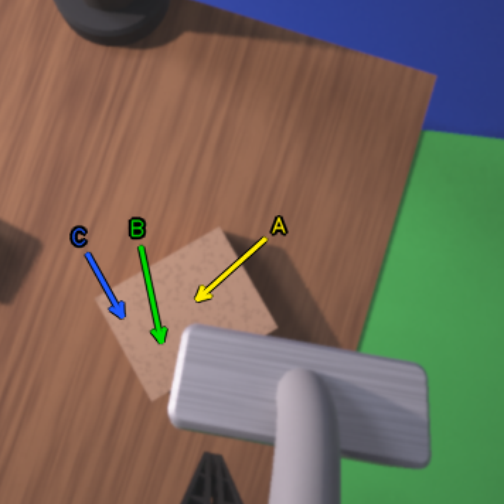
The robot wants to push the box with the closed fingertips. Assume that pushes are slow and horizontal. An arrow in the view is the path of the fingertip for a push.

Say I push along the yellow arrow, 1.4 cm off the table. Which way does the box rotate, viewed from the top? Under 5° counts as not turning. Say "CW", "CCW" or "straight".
straight
